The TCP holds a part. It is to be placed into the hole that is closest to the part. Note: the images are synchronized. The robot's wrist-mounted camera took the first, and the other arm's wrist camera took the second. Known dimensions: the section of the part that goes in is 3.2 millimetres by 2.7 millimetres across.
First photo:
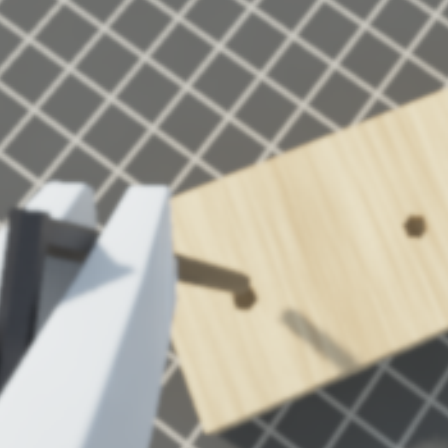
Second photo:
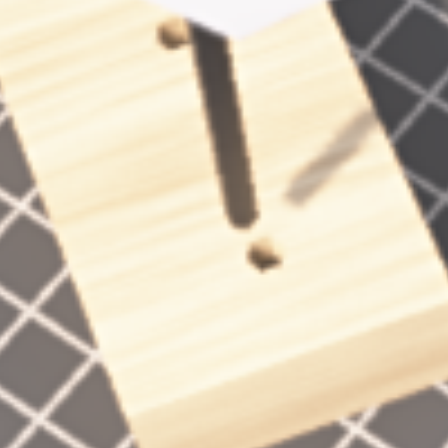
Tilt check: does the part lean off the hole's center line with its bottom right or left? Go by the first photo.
Right
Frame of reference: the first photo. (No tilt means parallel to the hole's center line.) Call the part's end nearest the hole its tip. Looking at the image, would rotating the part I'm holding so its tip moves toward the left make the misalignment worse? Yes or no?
No
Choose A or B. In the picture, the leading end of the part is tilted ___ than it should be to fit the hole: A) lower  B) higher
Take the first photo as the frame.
B
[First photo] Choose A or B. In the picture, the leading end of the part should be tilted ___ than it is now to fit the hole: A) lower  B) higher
A
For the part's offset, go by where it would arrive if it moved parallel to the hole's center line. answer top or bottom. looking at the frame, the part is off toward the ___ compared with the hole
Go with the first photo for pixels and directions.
top
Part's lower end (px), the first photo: (241, 283)
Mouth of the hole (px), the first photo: (244, 298)
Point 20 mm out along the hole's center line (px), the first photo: (233, 278)
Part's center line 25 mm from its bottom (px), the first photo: (191, 271)
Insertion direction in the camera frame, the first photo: [-0.06, 0.34, 0.94]
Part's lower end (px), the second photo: (242, 216)
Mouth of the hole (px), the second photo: (265, 254)
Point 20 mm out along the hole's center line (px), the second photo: (233, 127)
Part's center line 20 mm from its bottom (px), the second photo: (223, 116)
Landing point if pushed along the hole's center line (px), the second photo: (252, 254)
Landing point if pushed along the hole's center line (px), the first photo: (244, 289)
